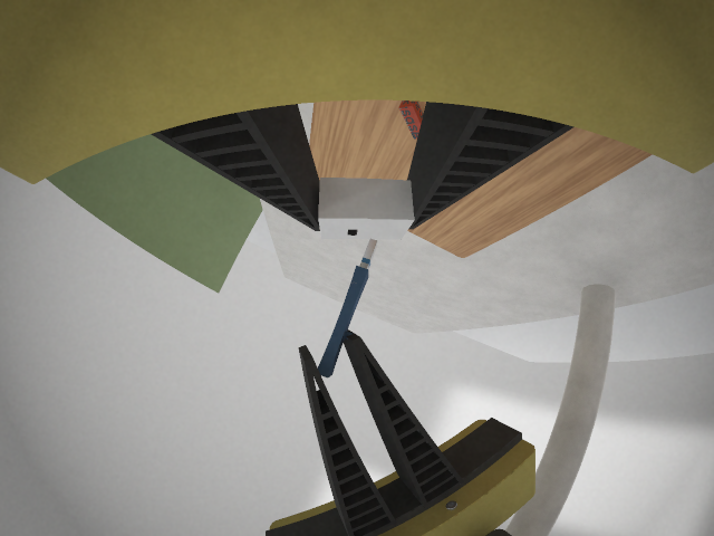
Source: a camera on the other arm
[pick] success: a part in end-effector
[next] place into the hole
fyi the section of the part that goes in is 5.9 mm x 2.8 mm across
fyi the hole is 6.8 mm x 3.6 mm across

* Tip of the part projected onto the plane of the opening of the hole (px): (373, 227)
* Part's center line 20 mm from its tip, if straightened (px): (375, 297)
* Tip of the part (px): (373, 242)
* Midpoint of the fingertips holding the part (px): (327, 343)

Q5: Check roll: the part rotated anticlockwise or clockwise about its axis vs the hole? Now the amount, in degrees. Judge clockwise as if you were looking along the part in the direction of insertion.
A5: Hard to tell from this view: somewhere between 1 degree clockwise and 31 degrees anticlockwise. I'd look again from closer, or from another side.

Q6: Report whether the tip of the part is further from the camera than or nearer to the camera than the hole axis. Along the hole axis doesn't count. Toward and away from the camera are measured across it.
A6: Nearer

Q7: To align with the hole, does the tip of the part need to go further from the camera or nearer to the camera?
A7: Further
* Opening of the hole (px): (352, 232)

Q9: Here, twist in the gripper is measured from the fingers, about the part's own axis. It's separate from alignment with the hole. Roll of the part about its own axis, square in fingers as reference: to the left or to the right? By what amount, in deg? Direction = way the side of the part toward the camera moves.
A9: Hard to tell from this view: probably between 26 degrees left and 6 degrees right. A closer look or another angle would help.

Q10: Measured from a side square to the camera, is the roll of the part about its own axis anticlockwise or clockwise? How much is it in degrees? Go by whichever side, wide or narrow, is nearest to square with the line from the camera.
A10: Can't tell exactly from this view: somewhere between 18 degrees clockwise and 14 degrees anticlockwise. I'd look again from closer, or from another side.
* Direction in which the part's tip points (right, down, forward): [0.34, -0.90, 0.26]
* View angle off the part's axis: 70 degrees
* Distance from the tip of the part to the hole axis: 9.3 mm
